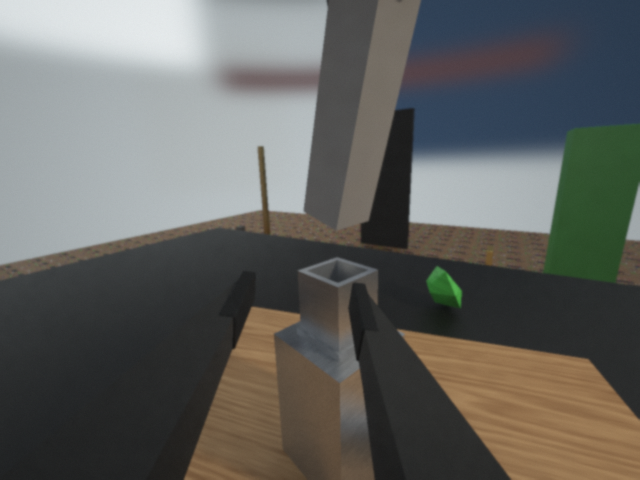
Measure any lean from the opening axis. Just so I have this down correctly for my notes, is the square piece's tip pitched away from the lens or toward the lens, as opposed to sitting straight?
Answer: Away
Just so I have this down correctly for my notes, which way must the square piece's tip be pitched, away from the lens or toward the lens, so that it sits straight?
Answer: Toward
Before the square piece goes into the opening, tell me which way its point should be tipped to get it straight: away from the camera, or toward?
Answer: Toward
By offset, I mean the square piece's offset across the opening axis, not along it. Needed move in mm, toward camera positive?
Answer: -4.1 mm
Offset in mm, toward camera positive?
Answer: 4.1 mm
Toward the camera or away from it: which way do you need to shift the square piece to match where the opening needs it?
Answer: Away
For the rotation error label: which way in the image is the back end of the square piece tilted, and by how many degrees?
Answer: Right, 10°
